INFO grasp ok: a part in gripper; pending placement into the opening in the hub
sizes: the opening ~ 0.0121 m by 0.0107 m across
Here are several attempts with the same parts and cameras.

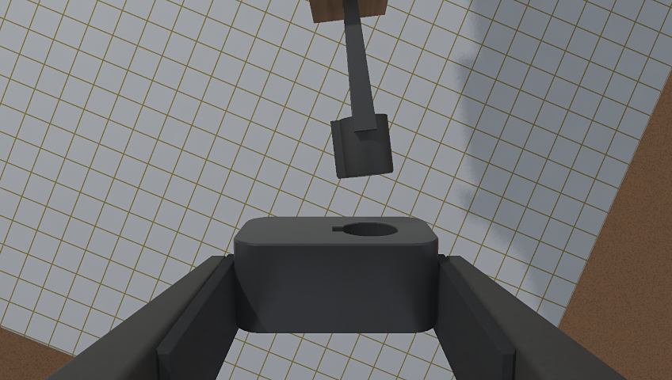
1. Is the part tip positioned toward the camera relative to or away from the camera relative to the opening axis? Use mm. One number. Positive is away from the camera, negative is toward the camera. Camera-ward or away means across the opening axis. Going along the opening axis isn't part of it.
2.3
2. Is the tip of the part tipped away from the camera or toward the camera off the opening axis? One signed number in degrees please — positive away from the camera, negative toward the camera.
-9

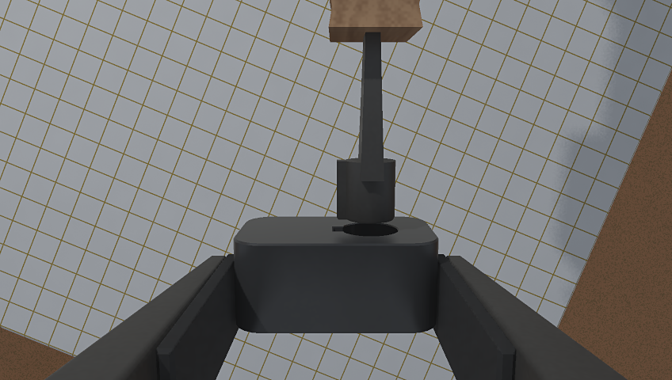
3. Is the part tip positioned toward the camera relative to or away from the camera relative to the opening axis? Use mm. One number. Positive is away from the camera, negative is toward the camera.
0.0
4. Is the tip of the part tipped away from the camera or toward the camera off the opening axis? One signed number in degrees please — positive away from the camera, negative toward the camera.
0
